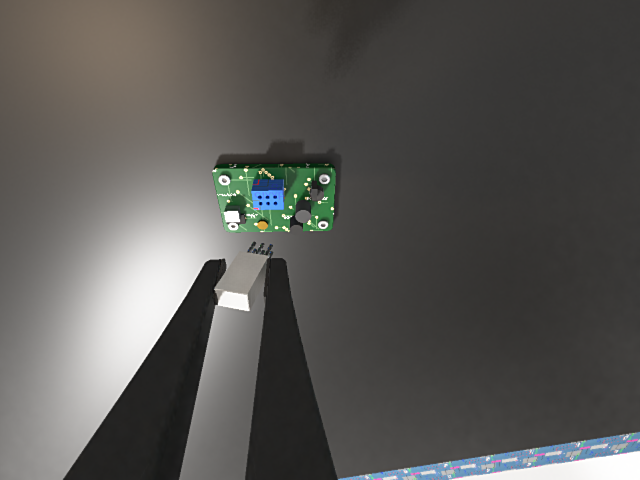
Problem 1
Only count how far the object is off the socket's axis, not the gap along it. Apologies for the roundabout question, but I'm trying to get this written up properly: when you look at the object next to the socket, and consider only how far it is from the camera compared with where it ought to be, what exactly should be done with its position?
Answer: Move it closer to the camera
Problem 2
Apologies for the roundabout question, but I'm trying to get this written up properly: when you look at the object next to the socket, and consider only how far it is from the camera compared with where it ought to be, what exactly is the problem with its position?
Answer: It's too far from the camera
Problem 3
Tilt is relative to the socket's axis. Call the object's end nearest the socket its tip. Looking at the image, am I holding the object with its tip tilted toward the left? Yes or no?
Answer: No
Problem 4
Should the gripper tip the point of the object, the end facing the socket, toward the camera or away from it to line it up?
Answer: Toward the camera
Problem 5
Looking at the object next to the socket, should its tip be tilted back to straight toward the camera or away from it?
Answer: Its tip should be tilted back toward the camera.
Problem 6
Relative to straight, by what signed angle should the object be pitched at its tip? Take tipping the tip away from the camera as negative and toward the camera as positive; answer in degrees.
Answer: +2°
